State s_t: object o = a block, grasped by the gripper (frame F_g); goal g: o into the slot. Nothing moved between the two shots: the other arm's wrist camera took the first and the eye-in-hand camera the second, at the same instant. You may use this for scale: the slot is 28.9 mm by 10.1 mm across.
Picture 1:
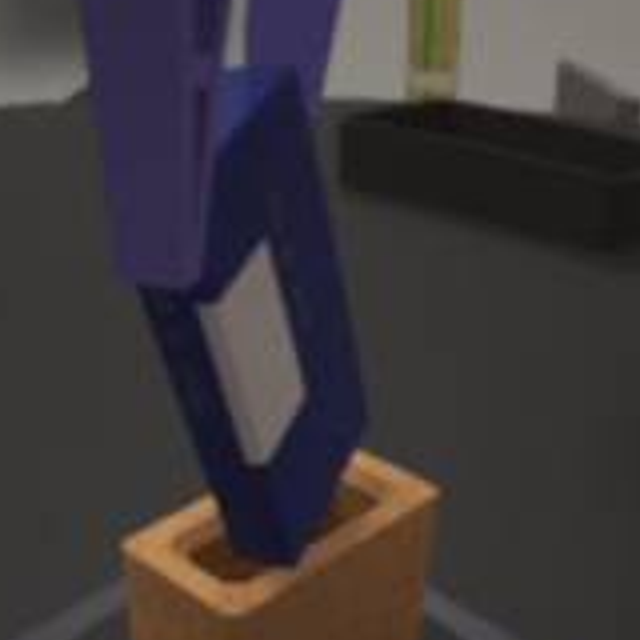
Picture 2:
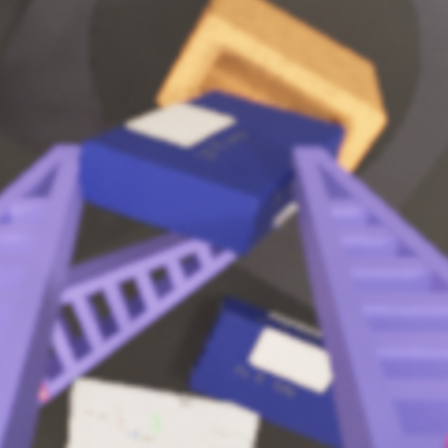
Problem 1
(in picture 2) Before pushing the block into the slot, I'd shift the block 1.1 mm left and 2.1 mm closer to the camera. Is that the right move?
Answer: No. Tilt the block's tail end 17° right and 7° farther from the camera, pivoting on its tip. Turn it 20° clockwise, as seen from its tail end. Then make that move, and push it straight in.

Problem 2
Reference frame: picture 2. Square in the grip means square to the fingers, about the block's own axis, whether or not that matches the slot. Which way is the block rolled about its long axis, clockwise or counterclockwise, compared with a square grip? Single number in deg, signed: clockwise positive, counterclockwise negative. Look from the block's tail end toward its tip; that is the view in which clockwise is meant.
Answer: 12

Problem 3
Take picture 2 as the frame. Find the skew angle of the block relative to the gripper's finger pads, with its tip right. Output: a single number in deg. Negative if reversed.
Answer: 23
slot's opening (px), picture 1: [287, 515]
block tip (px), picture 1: [305, 485]
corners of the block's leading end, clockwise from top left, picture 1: [313, 410], [372, 419], [296, 572], [231, 559]
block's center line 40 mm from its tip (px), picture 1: [233, 220]
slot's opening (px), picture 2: [270, 110]
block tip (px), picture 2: [273, 128]
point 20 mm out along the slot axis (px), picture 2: [265, 147]
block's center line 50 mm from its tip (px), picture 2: [166, 194]
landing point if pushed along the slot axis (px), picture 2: [274, 120]
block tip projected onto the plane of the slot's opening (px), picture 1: [304, 514]

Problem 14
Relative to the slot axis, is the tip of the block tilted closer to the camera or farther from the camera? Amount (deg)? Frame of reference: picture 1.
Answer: farther, 14°

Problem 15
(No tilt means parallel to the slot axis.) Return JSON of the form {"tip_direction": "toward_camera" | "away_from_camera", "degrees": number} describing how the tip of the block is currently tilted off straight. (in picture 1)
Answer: {"tip_direction": "away_from_camera", "degrees": 14}
